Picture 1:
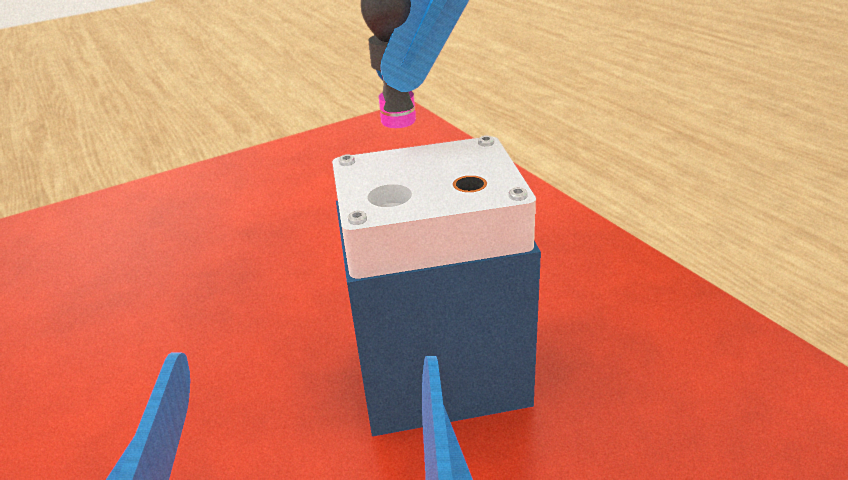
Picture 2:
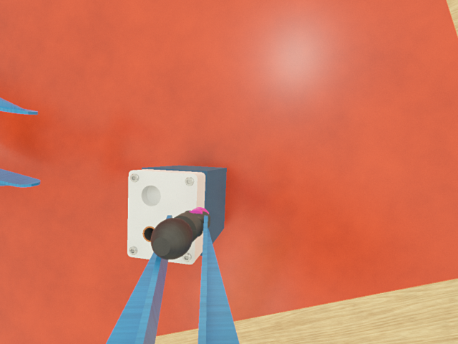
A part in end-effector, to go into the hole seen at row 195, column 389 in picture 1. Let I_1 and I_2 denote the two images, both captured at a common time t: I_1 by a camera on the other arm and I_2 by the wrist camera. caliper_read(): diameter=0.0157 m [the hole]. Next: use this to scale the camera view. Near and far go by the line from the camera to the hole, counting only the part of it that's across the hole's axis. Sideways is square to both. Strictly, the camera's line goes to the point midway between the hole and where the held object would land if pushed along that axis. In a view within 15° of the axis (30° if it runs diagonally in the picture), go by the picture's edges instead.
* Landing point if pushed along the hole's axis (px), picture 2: (204, 213)
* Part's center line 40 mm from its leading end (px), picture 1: (389, 18)
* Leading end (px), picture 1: (398, 121)
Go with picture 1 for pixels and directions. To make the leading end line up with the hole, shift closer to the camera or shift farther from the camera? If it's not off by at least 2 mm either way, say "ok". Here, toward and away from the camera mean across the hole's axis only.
Closer
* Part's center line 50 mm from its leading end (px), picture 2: (167, 241)
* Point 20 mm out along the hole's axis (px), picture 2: (135, 200)
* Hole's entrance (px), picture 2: (151, 195)
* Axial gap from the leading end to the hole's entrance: 9.1 mm
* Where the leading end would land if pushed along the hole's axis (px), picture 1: (400, 142)
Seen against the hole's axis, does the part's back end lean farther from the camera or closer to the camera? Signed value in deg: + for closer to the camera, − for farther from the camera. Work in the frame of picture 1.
0
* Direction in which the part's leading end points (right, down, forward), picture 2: [0.18, -0.06, 0.98]
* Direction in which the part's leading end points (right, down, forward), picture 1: [0.06, 0.82, 0.56]
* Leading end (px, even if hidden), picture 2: (200, 216)
